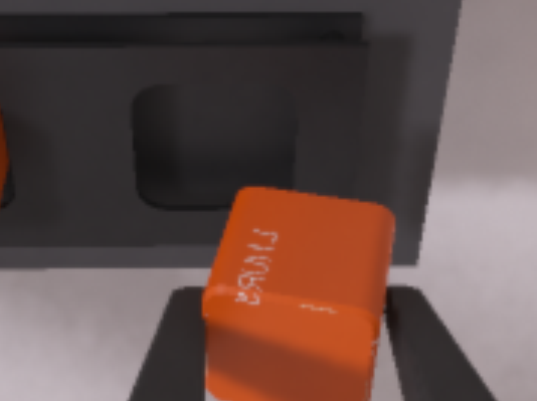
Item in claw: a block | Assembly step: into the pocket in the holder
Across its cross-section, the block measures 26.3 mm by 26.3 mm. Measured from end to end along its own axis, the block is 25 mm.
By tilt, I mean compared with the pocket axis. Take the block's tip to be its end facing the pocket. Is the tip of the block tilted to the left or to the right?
The tip is tilted to the right.
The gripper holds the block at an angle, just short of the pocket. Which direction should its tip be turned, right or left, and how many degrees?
Left, 13 degrees
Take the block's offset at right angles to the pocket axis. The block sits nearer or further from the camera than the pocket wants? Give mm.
Nearer, 2.2 mm.
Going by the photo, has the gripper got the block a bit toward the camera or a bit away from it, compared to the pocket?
A bit toward the camera, 2.2 mm.
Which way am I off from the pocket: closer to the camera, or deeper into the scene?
Closer to the camera.
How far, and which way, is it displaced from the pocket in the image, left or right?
16.6 mm right
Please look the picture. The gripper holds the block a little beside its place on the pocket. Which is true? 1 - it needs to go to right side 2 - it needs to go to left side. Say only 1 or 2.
2
